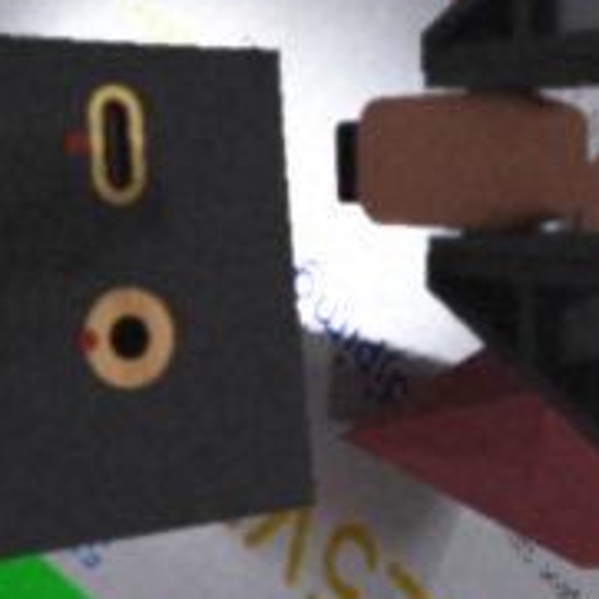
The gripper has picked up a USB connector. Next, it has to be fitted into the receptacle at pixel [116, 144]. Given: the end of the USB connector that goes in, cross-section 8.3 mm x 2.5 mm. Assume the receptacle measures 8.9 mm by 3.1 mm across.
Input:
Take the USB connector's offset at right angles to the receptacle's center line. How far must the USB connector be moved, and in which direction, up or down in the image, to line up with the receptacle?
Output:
7.0 mm up

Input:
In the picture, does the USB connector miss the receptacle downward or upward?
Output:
It misses downward in the picture.

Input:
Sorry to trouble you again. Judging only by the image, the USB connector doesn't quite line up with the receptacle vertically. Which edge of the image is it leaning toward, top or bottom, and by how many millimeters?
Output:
Bottom, 7.0 mm

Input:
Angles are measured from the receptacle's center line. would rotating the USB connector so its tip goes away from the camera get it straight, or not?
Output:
no

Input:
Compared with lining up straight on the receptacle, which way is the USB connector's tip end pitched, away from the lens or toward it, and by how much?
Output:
Away from the lens, 3°

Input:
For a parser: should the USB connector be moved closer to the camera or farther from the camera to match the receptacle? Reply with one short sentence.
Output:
It should be moved closer to the camera.

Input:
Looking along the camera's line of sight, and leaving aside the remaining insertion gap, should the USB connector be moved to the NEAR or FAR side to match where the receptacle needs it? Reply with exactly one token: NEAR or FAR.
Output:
NEAR

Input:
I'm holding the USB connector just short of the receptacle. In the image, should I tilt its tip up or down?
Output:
Down

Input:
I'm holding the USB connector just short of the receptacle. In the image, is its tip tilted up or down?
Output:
Up

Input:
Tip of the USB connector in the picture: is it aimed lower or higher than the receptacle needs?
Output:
higher
